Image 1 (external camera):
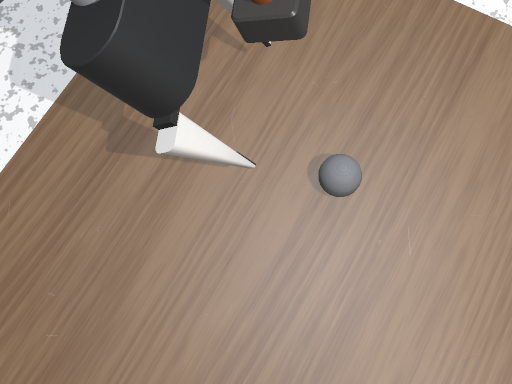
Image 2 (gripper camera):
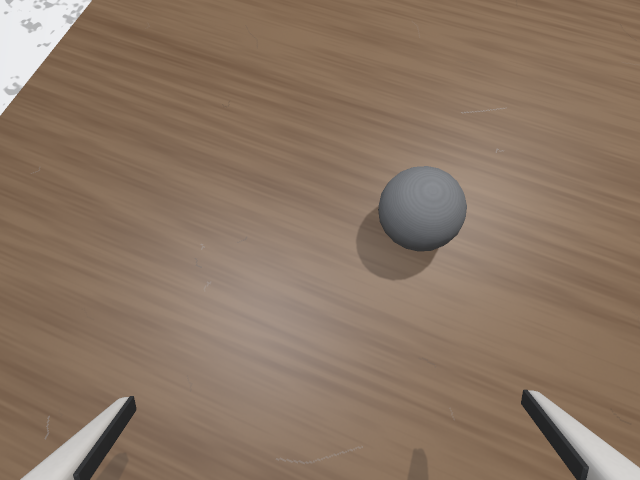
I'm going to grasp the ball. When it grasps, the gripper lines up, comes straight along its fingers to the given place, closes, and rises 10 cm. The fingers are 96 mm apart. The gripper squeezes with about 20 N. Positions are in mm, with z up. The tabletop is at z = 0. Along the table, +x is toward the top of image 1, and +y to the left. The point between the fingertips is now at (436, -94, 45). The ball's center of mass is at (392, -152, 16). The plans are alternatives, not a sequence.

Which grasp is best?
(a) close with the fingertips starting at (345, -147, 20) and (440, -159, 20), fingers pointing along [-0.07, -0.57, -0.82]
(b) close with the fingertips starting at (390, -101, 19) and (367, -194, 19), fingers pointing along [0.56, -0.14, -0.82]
(a)
